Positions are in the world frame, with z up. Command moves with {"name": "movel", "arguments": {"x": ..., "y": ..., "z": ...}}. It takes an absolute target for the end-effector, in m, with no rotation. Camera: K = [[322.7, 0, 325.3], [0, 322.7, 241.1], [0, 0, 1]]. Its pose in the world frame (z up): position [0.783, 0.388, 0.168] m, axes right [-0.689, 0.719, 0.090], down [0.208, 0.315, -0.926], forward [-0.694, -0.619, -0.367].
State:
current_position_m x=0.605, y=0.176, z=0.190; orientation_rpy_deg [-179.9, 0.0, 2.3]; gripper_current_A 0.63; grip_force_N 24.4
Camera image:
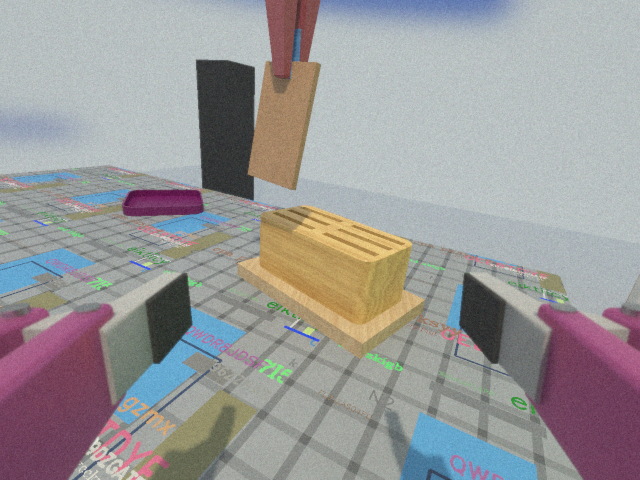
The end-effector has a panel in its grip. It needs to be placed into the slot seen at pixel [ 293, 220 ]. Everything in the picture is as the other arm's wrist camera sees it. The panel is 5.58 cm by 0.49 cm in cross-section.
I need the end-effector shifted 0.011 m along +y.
{"name": "movel", "arguments": {"x": 0.605, "y": 0.187, "z": 0.190}}
